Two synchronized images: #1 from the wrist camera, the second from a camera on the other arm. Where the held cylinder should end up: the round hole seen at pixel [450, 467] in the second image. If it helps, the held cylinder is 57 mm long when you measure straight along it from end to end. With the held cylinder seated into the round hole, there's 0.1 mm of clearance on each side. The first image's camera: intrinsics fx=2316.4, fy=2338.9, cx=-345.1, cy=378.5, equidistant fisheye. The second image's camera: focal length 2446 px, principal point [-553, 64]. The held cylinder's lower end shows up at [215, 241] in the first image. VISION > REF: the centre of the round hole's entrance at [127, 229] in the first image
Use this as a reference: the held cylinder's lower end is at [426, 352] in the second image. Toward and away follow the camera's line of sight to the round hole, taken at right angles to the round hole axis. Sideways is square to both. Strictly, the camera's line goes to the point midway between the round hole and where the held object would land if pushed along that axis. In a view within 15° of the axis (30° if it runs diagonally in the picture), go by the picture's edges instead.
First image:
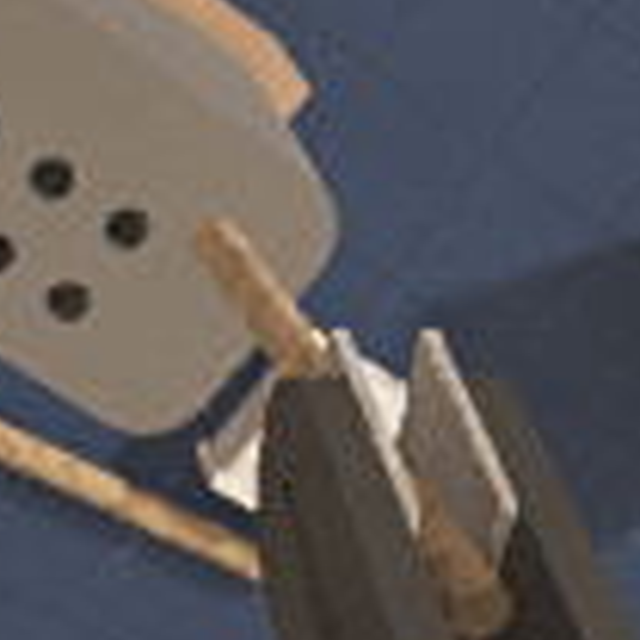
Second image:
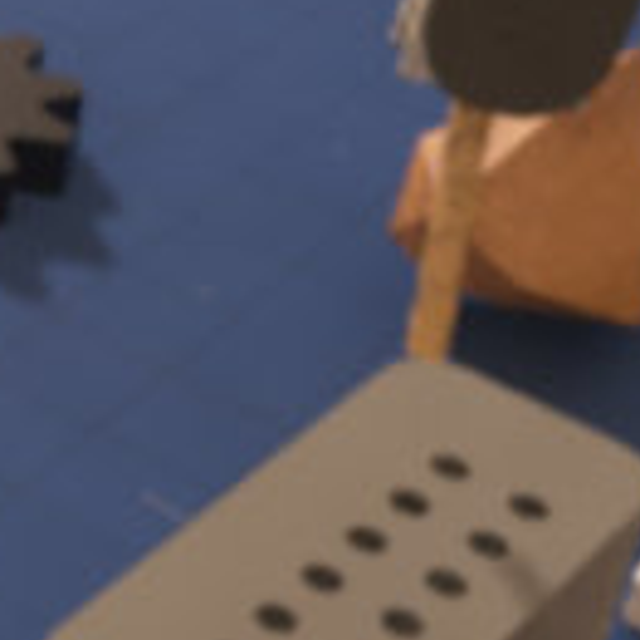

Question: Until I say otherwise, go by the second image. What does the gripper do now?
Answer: Swing the held cylinder's back end 3° to the right and 5° nearer to the camera, pivoting on its leading end. Move the held cylinder 5 mm to the right and 4 mm nearer to the camera. Then push it straight in.
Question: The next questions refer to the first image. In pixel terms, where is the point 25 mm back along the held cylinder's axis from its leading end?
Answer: [317, 379]
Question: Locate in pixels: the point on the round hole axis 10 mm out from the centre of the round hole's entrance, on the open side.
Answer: [148, 281]
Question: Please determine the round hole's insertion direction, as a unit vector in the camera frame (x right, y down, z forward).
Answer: [0.00, -0.49, 0.87]
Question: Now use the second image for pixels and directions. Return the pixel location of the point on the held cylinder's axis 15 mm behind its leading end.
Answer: [450, 226]
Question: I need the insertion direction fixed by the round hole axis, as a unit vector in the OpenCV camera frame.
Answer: [-0.01, 0.87, 0.49]
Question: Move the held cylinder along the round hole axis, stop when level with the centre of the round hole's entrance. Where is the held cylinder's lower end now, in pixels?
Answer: [405, 431]
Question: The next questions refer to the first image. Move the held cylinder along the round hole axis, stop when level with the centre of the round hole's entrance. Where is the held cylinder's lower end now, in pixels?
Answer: [189, 188]
